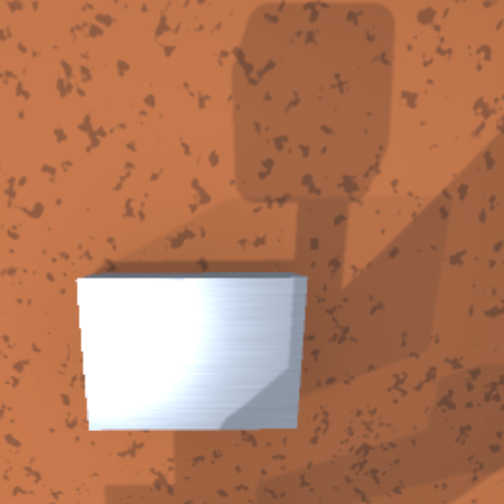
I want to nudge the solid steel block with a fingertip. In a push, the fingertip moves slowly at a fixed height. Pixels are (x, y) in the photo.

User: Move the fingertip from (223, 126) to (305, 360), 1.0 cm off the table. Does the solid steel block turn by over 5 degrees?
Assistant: Yes.
